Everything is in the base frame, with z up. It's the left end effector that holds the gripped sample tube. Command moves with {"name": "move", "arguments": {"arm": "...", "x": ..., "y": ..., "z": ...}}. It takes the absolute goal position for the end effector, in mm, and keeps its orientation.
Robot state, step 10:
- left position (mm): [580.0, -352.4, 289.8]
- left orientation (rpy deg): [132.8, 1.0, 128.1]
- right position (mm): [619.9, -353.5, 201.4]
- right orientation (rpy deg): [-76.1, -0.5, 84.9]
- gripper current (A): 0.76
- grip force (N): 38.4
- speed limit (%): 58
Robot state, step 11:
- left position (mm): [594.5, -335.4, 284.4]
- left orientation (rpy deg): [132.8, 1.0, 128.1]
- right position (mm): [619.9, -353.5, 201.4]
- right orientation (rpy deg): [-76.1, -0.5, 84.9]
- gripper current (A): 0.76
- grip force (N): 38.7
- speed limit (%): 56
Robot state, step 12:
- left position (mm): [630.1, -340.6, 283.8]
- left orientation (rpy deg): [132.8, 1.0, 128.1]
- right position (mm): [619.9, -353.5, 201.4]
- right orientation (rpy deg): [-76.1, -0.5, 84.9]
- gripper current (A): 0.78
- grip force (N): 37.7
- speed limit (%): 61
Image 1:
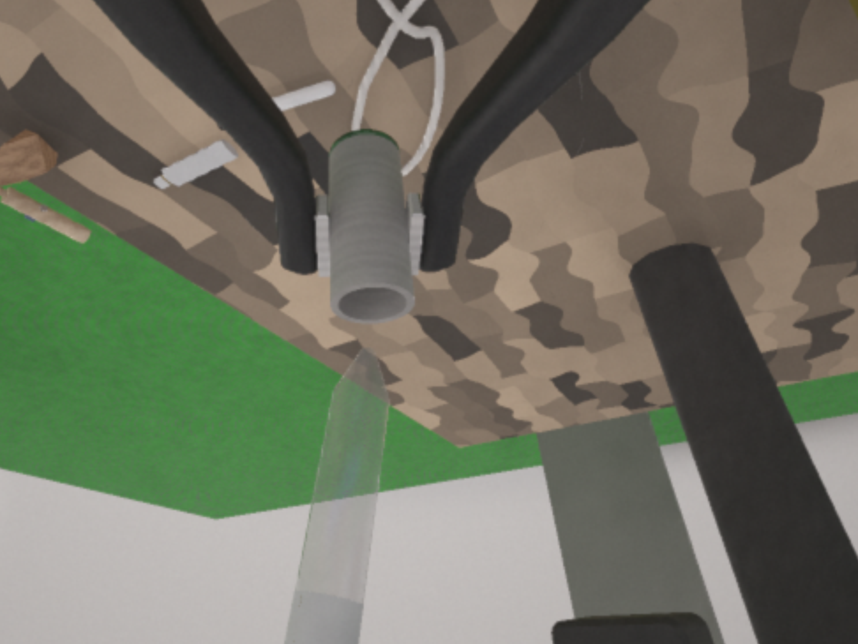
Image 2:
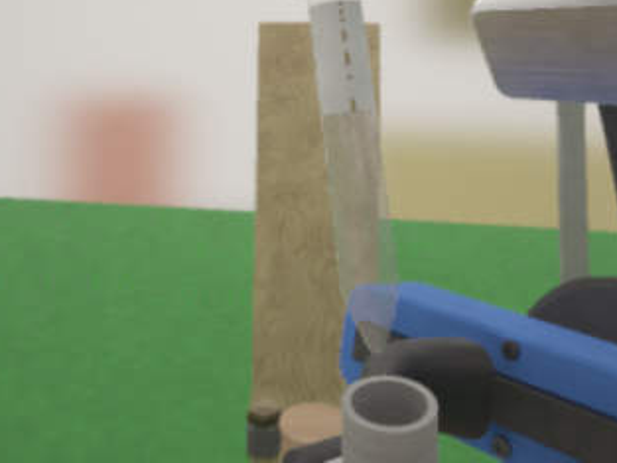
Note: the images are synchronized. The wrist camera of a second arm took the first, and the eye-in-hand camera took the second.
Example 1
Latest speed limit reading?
61%
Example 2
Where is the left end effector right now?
[630.1, -340.6, 283.8]
